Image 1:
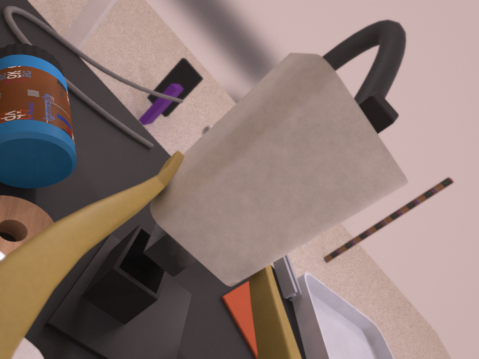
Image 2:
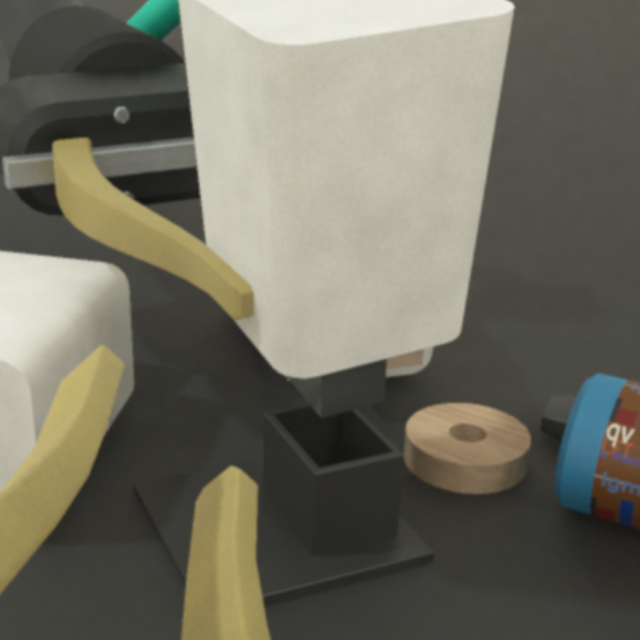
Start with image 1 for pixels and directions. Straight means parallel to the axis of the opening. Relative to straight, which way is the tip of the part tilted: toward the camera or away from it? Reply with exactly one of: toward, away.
toward
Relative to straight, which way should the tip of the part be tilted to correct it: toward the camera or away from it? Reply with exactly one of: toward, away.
away
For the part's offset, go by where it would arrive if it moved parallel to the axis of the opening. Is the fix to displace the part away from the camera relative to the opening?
Yes
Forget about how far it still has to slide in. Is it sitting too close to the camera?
Yes
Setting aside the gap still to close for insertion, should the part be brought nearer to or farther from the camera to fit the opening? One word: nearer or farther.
farther
